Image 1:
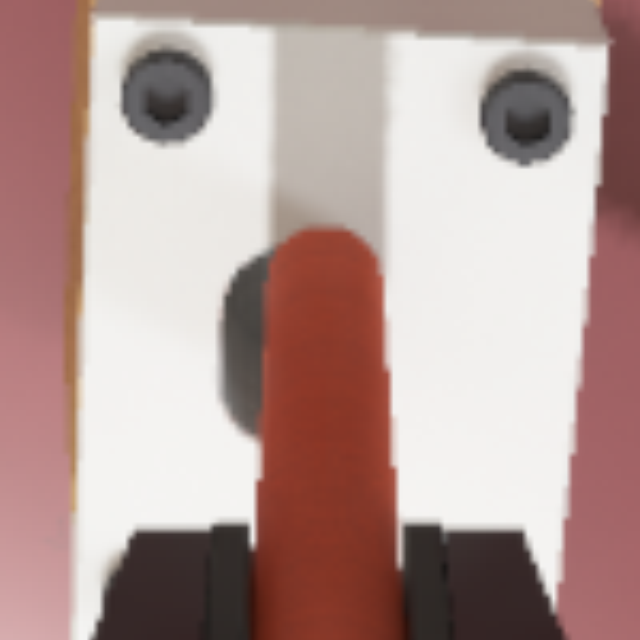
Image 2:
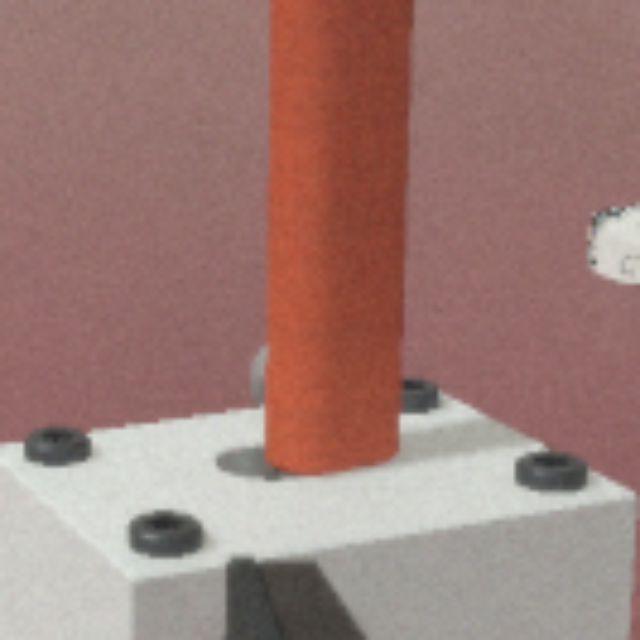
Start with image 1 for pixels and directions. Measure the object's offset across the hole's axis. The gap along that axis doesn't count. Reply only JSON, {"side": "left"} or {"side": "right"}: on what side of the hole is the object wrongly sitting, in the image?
{"side": "right"}
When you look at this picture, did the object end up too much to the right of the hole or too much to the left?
right
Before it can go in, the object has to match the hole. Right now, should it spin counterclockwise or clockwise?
clockwise
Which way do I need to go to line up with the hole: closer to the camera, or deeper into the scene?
Deeper into the scene.
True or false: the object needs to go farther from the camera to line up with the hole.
True
